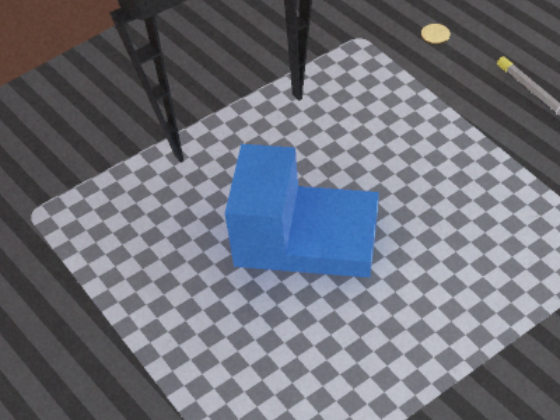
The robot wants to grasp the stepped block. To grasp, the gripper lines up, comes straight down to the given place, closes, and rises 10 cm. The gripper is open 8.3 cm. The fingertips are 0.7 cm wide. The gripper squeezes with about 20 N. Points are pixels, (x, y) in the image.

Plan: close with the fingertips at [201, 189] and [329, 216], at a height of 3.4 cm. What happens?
It's held firmly, and lifts cleanly.
